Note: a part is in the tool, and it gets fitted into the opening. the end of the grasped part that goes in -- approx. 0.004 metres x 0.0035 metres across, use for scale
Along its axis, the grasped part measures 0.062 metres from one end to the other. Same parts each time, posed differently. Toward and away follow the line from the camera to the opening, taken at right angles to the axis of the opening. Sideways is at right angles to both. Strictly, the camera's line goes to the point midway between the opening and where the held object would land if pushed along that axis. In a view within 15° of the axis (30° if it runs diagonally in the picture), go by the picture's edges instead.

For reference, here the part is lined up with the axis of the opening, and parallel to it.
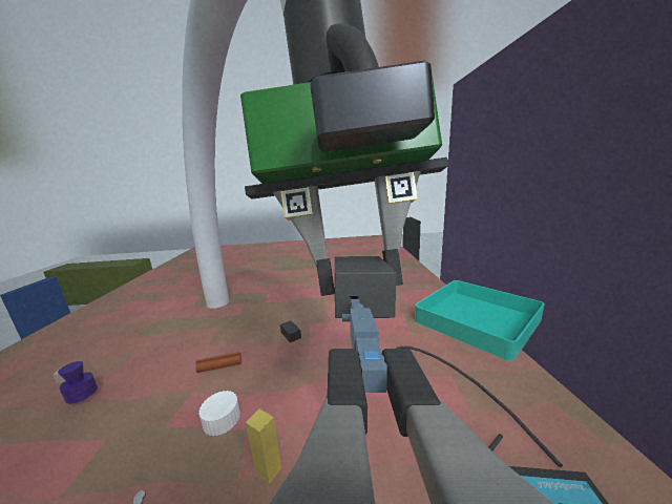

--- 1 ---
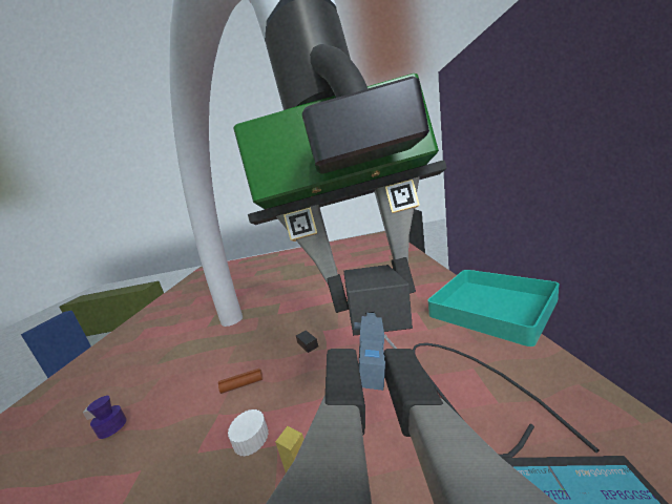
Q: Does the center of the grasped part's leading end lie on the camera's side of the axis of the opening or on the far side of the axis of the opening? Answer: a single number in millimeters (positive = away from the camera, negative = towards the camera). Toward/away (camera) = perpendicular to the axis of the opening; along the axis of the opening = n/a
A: -1
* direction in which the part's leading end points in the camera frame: [0.15, -0.03, 0.99]

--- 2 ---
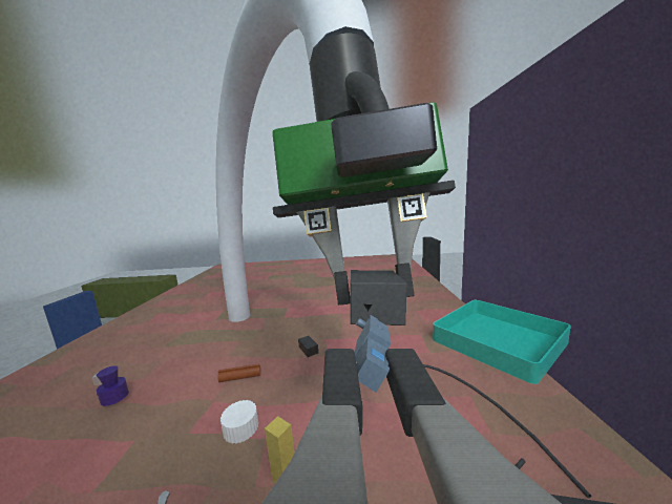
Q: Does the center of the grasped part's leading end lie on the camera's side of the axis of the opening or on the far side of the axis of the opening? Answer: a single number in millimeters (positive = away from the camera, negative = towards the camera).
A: +1
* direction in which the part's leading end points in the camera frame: [0.16, 0.00, 0.99]
